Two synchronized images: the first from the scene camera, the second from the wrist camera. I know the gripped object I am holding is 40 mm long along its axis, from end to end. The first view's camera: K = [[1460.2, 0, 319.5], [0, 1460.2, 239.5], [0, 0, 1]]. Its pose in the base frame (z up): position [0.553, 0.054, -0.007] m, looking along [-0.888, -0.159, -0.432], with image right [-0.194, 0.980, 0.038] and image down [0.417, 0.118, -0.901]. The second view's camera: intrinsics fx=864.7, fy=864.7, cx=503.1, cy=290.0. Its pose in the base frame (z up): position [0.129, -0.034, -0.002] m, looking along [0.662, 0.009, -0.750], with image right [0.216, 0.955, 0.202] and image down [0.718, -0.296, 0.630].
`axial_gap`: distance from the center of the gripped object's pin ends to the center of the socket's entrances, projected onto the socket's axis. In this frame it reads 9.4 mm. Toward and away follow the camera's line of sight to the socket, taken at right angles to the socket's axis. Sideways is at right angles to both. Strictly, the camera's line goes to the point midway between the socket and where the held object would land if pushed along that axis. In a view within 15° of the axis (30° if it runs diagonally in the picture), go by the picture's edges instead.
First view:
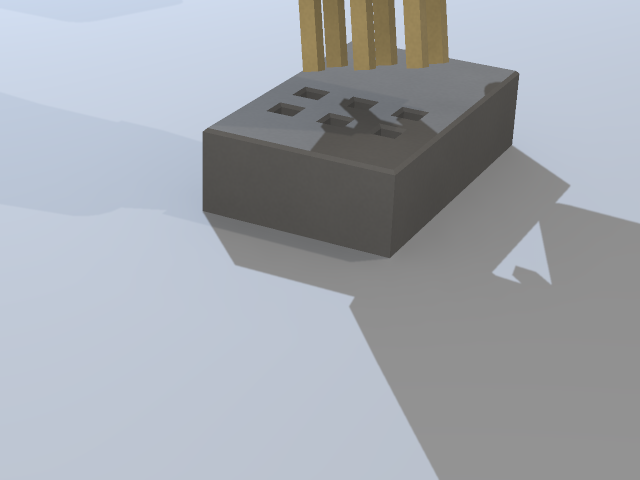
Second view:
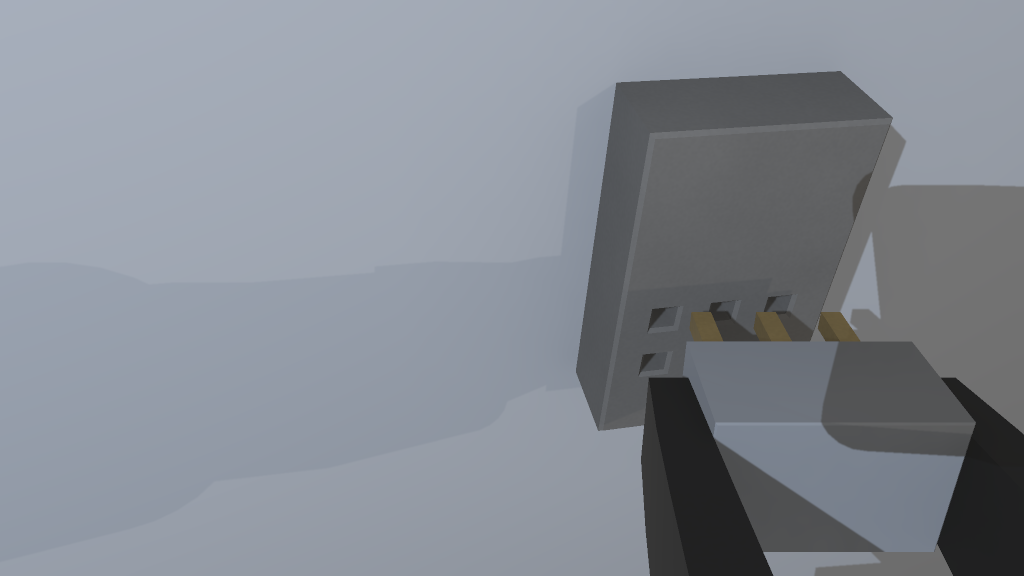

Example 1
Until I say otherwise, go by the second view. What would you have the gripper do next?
Swing the gripped object's tail end 4 deg right and 16 deg away from the camera, pivoting on its leading end. Move the gripped object 6.0 mm left and 2.2 mm away from the camera. Then guide it straight in.
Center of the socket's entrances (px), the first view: [348, 111]
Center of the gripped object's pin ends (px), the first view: [376, 67]
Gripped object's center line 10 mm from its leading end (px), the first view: [373, 20]
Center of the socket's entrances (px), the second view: [716, 336]
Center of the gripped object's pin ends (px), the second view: [759, 347]
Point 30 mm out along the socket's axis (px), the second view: [783, 451]
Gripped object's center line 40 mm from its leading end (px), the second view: [830, 490]
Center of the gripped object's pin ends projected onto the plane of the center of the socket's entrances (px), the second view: [739, 315]
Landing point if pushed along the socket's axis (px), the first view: [373, 108]

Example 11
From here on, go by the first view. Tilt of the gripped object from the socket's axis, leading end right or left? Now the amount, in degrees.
Right, 6 deg

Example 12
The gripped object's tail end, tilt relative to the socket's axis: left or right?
Left

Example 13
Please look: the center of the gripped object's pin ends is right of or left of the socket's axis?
Right

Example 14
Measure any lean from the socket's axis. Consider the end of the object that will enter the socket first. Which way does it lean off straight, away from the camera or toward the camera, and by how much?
Toward the camera, 15°

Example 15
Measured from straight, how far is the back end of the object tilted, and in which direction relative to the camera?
15°, away from the camera
